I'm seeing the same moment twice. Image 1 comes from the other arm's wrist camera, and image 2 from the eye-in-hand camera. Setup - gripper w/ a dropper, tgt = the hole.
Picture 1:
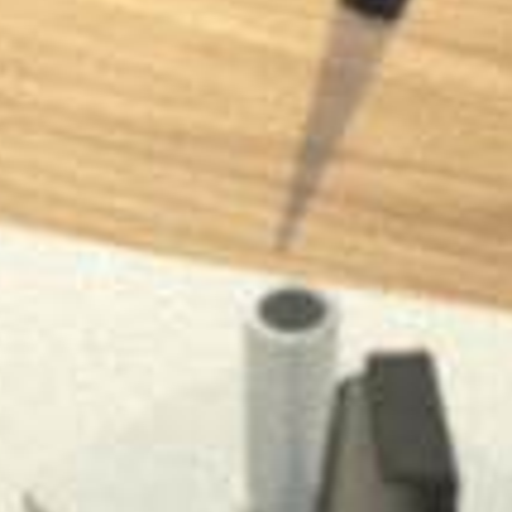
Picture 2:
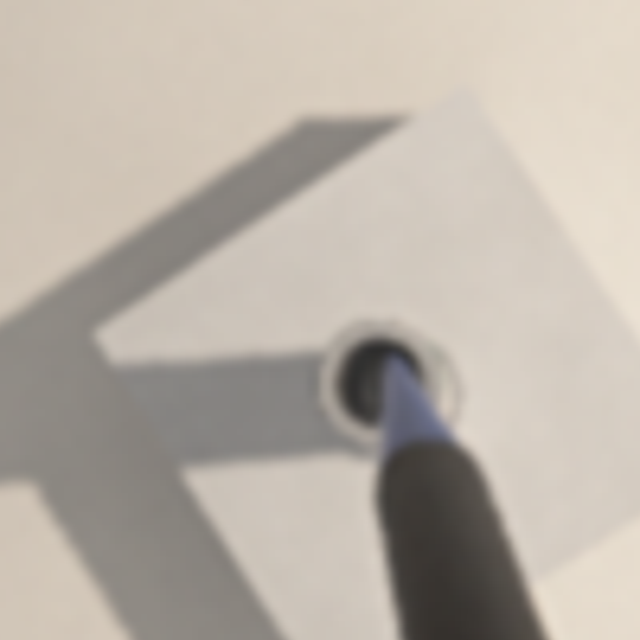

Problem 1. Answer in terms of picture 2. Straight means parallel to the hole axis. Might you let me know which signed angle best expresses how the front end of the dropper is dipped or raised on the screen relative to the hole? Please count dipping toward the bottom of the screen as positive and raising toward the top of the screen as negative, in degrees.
-20°
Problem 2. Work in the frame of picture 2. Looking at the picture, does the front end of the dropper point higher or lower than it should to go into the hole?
higher
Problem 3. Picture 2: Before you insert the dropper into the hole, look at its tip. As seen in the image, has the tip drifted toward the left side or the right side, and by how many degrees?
The left side, 8 degrees
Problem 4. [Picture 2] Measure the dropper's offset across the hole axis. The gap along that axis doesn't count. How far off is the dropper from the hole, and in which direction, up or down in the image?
2.0 mm up
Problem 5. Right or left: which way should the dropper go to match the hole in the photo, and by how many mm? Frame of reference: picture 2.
Left, 2.9 mm
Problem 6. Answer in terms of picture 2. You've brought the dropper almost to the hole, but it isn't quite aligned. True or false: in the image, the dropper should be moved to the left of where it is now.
True
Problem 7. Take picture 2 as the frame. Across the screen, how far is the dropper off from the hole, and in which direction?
2.9 mm to the right
